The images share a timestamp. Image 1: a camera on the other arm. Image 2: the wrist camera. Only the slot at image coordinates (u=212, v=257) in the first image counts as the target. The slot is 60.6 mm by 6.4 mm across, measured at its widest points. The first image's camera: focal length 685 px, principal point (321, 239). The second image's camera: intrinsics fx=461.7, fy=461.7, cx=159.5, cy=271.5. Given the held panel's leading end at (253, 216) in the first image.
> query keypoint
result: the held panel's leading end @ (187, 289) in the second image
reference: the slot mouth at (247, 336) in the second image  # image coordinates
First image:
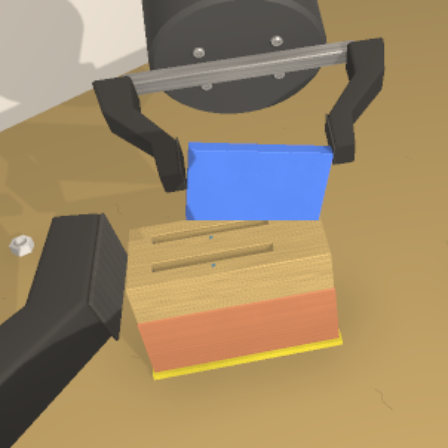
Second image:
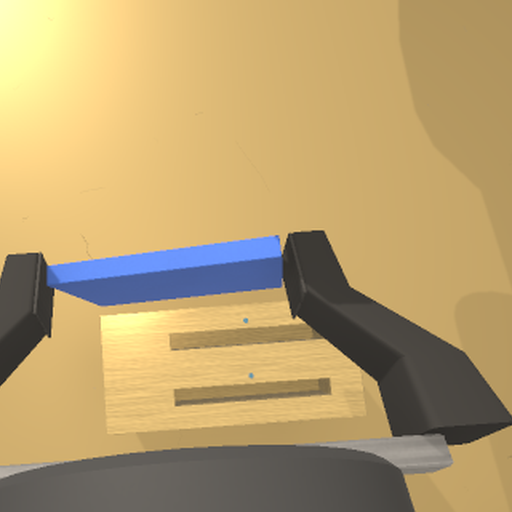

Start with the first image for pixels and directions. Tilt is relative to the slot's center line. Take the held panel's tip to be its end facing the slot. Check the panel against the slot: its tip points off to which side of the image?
Left

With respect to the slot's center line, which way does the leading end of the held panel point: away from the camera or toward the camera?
away

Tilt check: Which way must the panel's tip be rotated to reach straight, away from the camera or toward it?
The tip must be rotated 6.7° toward the camera.

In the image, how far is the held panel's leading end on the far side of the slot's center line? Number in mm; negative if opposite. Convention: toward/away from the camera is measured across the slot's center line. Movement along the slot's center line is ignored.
-18.4

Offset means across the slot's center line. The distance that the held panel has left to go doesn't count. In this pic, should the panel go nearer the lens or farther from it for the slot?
Farther

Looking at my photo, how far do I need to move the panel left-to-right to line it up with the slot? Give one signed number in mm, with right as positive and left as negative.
-22.5 mm

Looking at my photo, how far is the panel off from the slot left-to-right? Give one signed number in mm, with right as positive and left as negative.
+22.5 mm
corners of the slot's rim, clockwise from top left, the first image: (151, 263), (271, 242), (273, 250), (151, 272)
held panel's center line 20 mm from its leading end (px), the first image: (257, 182)
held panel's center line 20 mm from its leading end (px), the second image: (173, 277)
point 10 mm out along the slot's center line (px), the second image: (251, 336)
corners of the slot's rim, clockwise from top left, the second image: (169, 334), (323, 322), (325, 338), (171, 350)
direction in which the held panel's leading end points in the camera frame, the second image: [0.25, 0.21, 0.94]
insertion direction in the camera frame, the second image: [0.02, 0.13, 0.99]
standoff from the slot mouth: 34.6 mm
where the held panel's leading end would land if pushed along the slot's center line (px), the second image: (184, 297)
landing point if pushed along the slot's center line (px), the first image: (263, 272)
